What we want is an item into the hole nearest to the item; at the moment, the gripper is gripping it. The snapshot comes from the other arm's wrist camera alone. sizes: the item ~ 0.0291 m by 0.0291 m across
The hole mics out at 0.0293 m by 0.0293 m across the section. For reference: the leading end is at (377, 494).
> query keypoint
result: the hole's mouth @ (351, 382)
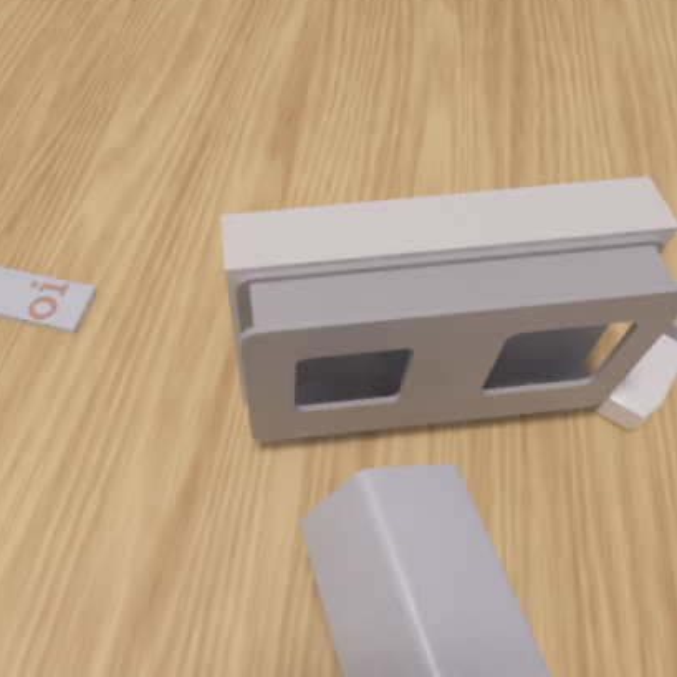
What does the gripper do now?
Tilt the item's tail end 9° to the left, pivoting on its leading end. Roll it 29° anticlockwise, as seen from its tail end. Shift the item 1.0 mm to the left and 1.3 mm further from the camera. Then push it straight in.
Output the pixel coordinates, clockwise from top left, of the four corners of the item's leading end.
(294, 524), (360, 469), (461, 462), (390, 514)
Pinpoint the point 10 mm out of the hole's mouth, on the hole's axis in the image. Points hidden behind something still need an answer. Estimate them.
(358, 417)
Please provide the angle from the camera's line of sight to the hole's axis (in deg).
63
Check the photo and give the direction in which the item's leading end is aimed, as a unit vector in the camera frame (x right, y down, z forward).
[-0.26, -0.78, 0.57]
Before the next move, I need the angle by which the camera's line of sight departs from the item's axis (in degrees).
74
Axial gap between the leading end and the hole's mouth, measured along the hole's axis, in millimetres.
29.9 mm
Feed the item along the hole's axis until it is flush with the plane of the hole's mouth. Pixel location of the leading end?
(354, 379)
